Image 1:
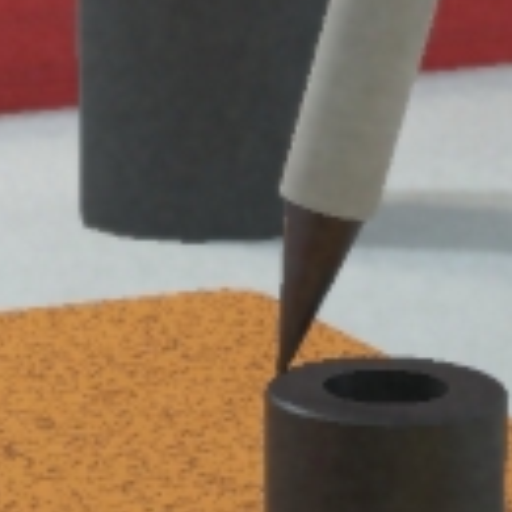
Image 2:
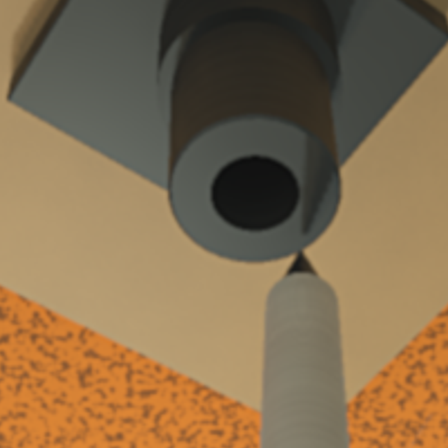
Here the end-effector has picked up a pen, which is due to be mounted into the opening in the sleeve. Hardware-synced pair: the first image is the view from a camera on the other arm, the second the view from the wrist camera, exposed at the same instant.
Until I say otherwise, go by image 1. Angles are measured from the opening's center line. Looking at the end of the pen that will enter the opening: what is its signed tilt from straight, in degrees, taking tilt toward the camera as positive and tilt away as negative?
-3°

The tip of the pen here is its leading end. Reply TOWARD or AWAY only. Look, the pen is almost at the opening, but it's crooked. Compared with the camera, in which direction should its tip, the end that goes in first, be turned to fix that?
TOWARD

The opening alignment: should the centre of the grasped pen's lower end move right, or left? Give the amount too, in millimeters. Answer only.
10.0 mm right

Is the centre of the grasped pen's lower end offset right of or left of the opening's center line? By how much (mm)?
10.0 mm left

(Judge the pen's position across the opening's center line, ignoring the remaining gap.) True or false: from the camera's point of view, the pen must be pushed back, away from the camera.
True

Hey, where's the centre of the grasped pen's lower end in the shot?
(280, 373)

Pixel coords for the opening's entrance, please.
(385, 386)

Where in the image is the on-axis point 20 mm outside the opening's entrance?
(388, 181)

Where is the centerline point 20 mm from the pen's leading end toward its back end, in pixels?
(335, 175)

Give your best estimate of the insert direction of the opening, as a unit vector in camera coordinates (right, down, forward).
[0.03, 0.97, 0.23]

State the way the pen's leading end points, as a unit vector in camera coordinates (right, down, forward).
[-0.22, 0.93, 0.30]

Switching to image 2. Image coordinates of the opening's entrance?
(255, 194)

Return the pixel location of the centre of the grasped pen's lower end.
(300, 253)

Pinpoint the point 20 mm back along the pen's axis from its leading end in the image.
(302, 316)

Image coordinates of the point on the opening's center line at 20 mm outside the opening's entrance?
(259, 289)

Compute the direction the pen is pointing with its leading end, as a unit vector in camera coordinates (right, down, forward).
[-0.01, -0.55, 0.83]

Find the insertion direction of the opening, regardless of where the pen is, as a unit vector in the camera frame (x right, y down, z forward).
[-0.05, -0.74, 0.67]

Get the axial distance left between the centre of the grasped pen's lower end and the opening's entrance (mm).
1.9

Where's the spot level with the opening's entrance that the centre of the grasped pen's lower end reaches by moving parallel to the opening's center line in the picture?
(300, 245)

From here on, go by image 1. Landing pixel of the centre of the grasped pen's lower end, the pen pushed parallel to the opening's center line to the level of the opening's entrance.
(280, 392)

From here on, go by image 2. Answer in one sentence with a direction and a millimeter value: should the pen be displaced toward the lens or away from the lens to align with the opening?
It should be displaced 8.7 mm toward the lens.

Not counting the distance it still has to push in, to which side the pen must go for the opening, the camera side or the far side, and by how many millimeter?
To the camera side, 8.7 mm.
